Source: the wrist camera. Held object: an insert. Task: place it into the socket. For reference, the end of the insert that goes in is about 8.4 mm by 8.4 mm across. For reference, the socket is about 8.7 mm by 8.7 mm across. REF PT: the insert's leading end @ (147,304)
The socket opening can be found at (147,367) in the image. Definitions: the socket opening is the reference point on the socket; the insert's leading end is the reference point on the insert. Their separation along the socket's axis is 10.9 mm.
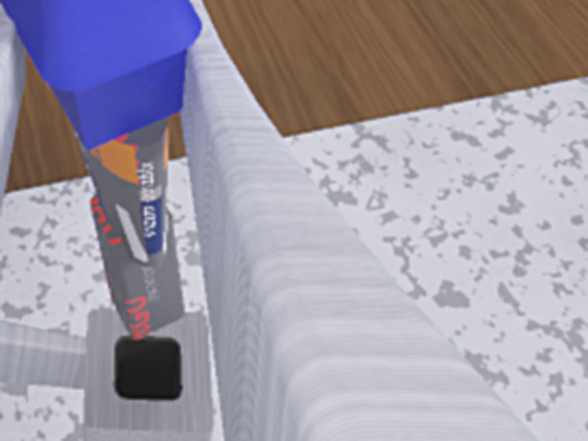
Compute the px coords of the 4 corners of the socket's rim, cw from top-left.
(117,337), (177,339), (179,398), (116,396)
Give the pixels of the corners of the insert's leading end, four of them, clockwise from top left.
(109,293), (160,269), (186,315), (133,341)
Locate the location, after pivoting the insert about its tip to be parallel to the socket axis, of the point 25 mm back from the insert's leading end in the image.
(156,187)
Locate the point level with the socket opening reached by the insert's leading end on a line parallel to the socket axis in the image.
(144,348)
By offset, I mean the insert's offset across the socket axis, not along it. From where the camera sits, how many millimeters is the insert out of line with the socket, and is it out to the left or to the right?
1 mm, to the left
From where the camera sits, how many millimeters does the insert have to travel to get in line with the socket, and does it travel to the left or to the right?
1 mm, to the right
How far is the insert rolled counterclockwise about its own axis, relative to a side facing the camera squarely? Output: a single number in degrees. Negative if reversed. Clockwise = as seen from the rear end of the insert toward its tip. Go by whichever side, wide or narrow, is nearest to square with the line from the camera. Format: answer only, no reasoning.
17
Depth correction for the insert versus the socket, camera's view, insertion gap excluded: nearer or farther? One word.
nearer
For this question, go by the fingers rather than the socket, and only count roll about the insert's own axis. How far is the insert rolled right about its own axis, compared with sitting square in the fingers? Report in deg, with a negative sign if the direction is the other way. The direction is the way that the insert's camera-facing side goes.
24
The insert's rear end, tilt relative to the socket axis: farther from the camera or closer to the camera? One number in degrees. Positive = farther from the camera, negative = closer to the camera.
-1
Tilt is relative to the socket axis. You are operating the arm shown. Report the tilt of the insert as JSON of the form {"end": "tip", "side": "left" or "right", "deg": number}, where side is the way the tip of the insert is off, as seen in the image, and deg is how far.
{"end": "tip", "side": "right", "deg": 8}
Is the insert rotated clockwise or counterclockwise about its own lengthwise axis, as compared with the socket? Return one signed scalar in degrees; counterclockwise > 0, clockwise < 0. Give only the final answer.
26
